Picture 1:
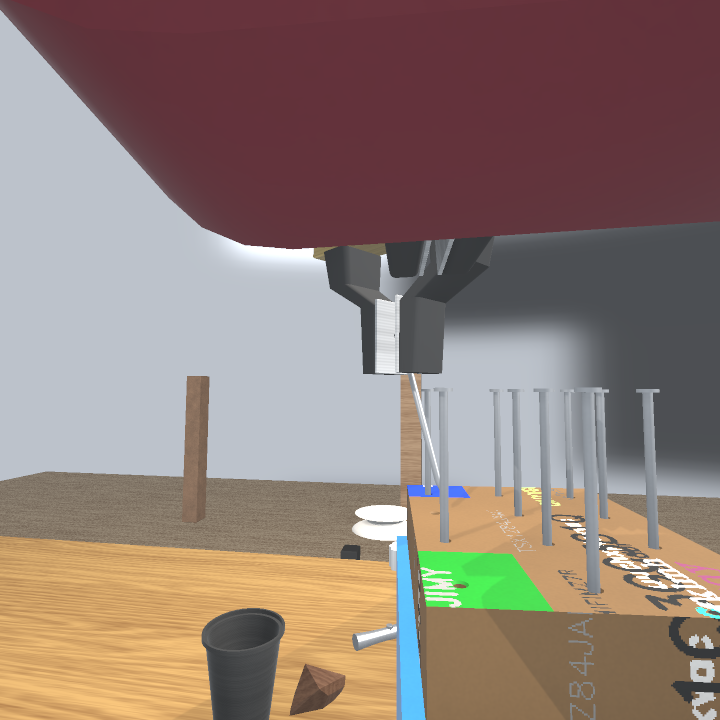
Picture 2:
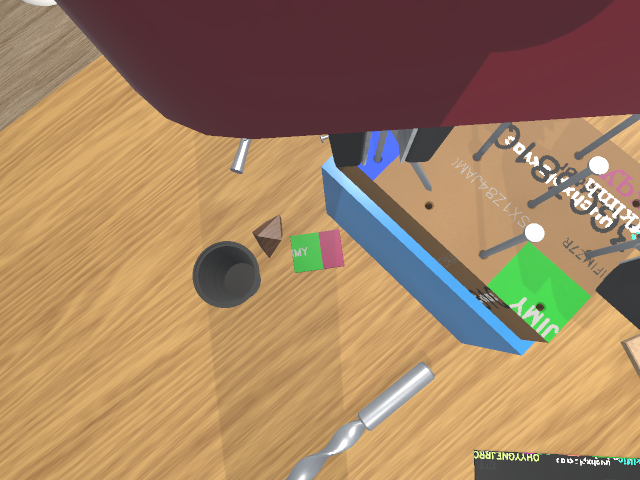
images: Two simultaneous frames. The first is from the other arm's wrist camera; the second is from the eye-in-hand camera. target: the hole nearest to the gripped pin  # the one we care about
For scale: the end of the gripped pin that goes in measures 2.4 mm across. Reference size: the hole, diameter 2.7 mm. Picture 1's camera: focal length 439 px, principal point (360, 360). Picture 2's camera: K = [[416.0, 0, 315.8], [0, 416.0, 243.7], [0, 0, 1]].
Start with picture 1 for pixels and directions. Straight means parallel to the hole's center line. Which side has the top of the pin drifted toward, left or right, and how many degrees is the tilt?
Left, 14.3°
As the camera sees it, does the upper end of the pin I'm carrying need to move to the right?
Yes
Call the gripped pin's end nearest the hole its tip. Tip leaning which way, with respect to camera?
Toward the camera.
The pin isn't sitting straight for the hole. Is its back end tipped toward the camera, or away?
Away
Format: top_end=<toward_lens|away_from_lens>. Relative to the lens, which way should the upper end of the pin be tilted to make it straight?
top_end=toward_lens
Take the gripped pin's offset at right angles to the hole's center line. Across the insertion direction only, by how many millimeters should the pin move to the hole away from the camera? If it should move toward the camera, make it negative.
-3.3 mm
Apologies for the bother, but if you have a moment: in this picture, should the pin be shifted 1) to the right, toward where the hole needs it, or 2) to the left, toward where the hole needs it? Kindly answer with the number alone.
2
